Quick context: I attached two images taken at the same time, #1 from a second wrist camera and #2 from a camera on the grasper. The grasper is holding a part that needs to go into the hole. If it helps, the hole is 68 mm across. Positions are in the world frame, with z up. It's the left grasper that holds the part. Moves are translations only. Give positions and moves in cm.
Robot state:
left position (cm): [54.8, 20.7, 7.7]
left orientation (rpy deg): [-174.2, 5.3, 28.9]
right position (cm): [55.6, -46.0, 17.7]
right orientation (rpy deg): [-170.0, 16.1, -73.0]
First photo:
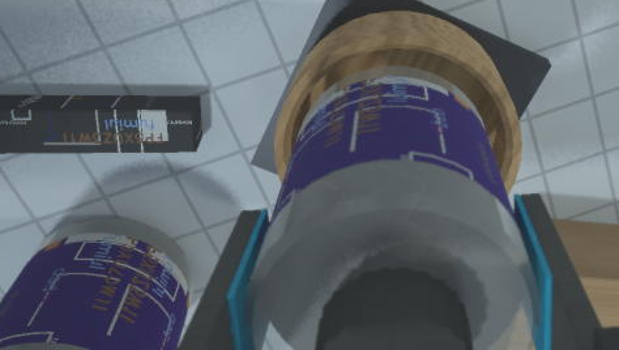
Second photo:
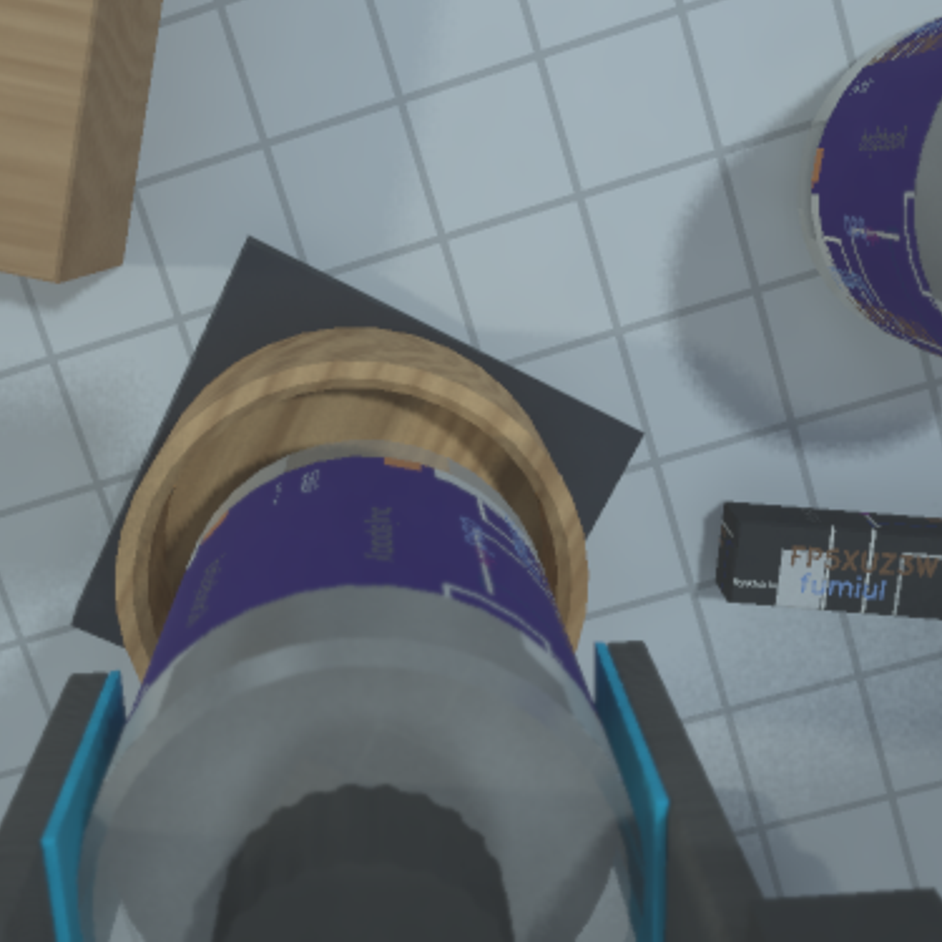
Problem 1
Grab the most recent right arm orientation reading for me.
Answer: [-170.0, 16.1, -73.0]
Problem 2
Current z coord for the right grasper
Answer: 17.7
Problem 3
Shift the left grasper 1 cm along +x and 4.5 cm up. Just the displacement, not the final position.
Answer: [1.0, 0.0, 4.5]
